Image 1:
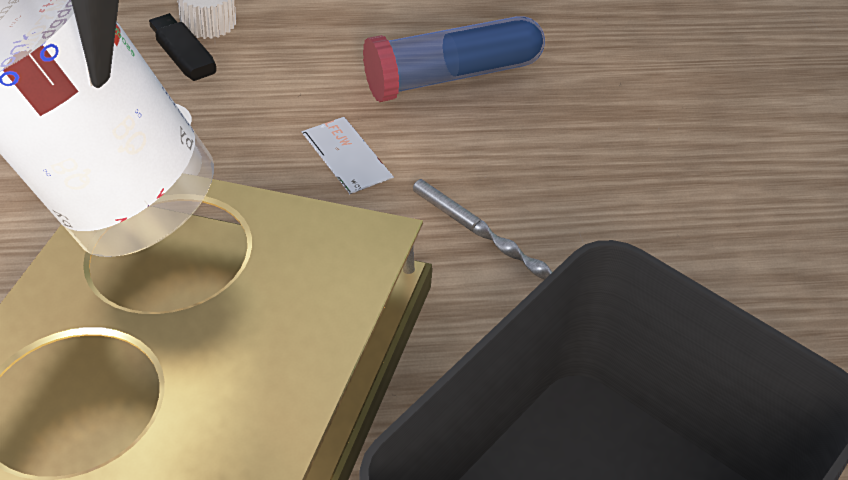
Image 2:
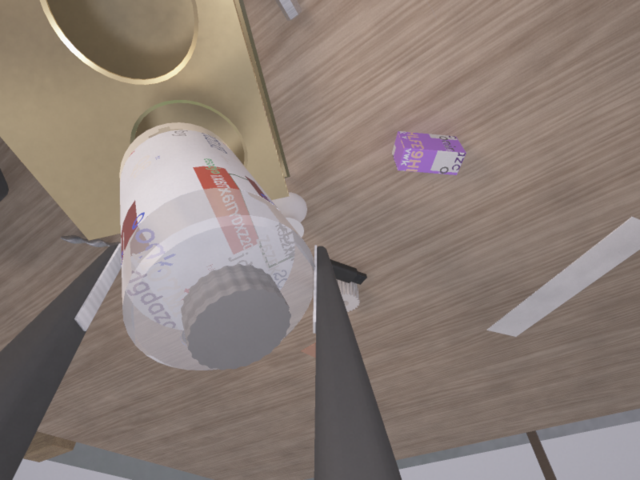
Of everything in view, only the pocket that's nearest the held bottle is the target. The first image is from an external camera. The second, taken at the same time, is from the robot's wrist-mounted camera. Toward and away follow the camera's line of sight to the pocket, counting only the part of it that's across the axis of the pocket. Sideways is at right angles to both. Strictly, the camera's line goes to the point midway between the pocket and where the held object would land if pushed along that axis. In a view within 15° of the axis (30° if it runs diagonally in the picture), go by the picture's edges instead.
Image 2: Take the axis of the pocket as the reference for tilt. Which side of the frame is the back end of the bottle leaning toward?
Right
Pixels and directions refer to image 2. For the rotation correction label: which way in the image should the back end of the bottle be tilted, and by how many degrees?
Left, 12°
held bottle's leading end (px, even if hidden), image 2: (182, 178)
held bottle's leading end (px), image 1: (147, 201)
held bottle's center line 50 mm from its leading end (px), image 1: (71, 103)
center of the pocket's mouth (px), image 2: (191, 155)
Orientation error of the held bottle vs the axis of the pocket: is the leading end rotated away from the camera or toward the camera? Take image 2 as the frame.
away
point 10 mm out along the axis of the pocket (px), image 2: (188, 164)
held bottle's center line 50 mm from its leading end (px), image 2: (199, 220)
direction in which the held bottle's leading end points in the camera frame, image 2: [-0.42, -0.50, 0.76]
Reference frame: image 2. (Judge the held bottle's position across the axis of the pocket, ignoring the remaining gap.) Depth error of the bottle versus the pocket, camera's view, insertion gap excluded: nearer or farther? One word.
nearer
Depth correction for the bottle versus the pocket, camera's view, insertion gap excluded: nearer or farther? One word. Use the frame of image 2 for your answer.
farther
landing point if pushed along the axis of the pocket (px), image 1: (163, 255)
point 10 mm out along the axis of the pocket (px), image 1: (163, 233)
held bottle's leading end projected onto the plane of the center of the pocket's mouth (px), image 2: (190, 151)
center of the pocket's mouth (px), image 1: (168, 251)
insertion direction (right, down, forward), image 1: [0.04, 0.71, 0.70]
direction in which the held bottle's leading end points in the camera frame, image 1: [0.38, 0.66, 0.65]
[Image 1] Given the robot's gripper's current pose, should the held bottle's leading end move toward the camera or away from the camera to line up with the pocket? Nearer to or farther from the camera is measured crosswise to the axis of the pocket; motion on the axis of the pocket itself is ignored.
away
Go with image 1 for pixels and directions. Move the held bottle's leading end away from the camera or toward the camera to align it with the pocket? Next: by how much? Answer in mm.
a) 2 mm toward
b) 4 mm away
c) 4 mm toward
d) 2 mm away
d
